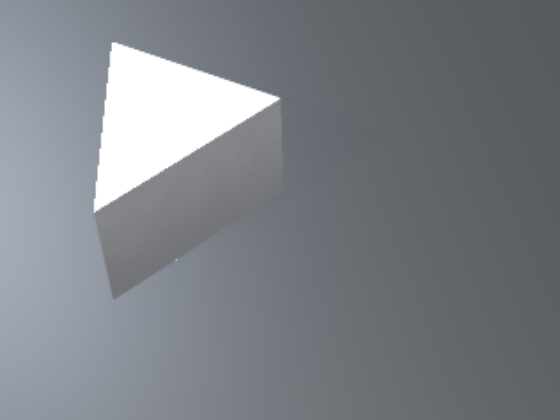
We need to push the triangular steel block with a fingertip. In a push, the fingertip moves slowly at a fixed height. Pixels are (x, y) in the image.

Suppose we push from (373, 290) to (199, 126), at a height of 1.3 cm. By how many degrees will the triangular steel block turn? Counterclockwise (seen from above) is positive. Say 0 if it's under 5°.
56
